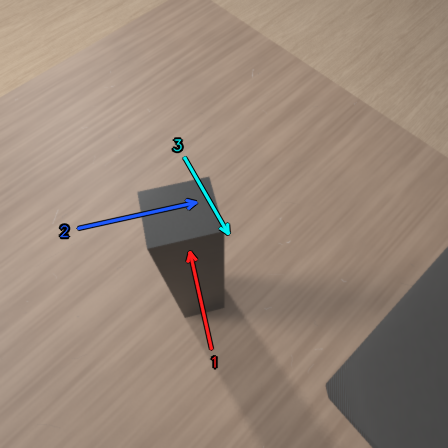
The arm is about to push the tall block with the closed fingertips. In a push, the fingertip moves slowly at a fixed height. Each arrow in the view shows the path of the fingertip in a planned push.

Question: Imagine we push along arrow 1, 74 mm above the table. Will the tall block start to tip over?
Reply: Yes
